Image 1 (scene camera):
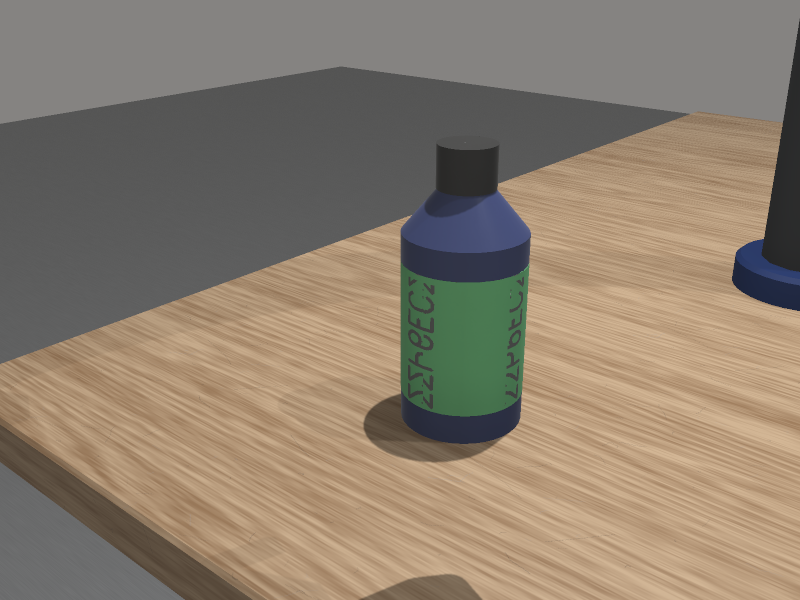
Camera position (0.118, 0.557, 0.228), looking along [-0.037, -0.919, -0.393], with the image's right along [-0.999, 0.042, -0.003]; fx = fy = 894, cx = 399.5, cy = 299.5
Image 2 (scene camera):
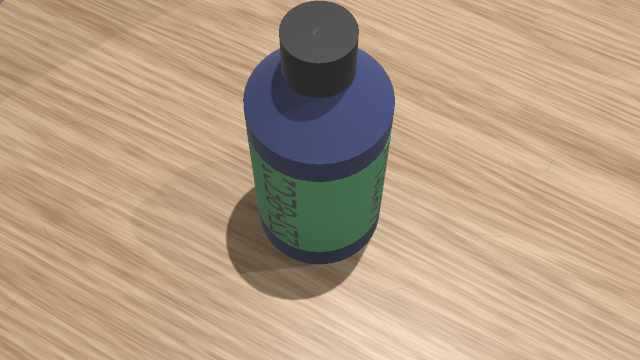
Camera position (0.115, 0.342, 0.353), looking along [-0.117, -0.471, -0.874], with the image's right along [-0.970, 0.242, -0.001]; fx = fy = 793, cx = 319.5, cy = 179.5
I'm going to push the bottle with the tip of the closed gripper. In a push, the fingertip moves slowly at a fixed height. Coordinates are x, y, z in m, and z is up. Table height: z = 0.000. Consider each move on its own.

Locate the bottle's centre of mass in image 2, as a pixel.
(319, 150)

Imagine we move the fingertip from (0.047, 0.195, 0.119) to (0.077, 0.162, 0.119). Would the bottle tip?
Yes.

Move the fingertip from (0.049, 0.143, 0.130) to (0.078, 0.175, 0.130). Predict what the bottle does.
It starts to tip over.
